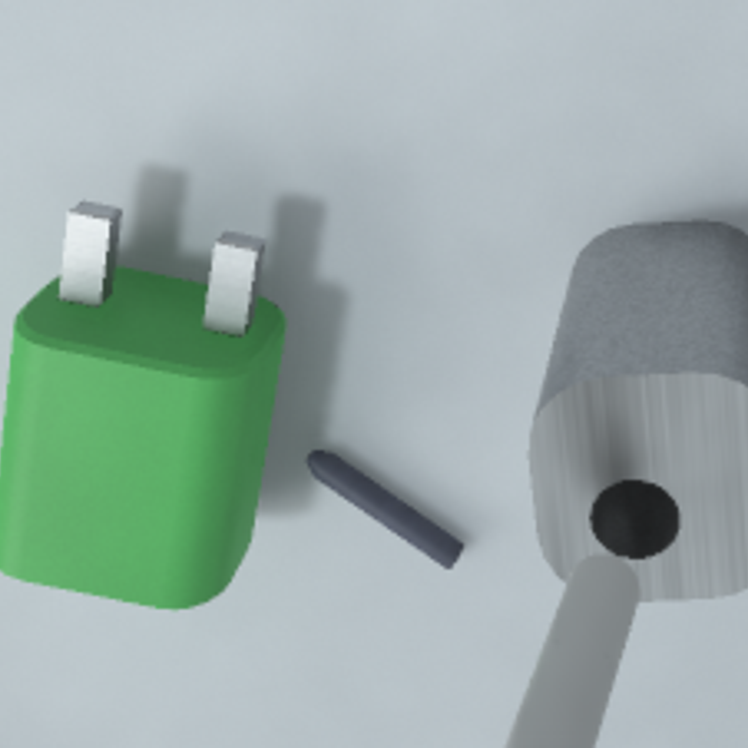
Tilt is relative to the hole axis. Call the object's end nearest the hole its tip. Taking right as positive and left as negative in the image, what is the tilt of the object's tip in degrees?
8.1°

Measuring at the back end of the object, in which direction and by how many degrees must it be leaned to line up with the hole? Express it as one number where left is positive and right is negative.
-8.1°

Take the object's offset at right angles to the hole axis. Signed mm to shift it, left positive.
-2.6 mm

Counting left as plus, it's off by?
2.6 mm

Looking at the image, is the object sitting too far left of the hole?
Yes

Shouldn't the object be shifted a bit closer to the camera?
Yes

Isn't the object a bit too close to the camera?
No

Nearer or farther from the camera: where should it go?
nearer
